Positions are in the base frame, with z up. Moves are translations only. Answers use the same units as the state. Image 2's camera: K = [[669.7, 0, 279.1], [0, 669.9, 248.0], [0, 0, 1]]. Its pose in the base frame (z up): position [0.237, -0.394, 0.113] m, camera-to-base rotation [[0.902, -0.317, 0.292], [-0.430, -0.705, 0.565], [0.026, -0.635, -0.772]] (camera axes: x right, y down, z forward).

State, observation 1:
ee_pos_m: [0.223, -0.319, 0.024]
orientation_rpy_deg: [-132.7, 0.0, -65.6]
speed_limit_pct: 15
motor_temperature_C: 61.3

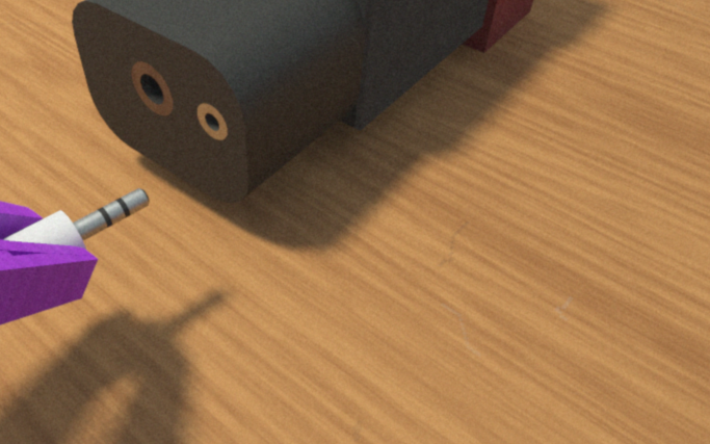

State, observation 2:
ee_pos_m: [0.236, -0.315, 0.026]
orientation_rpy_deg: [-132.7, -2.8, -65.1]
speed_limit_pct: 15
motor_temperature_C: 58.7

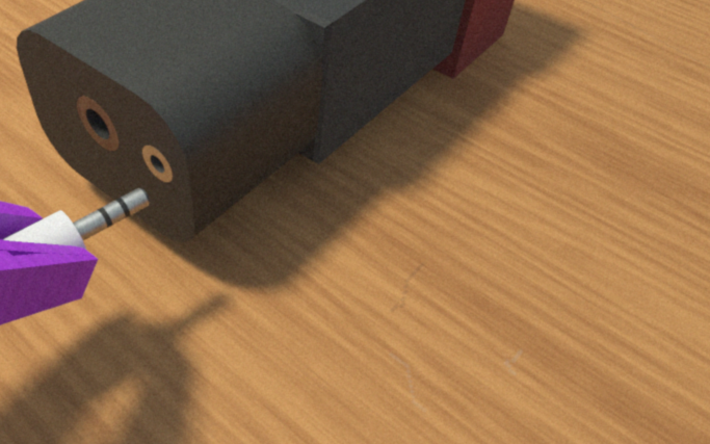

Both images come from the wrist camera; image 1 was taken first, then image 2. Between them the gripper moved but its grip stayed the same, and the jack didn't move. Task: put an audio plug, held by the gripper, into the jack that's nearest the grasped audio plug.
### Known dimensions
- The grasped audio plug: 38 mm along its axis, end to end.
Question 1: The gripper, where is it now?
[0.236, -0.315, 0.026]
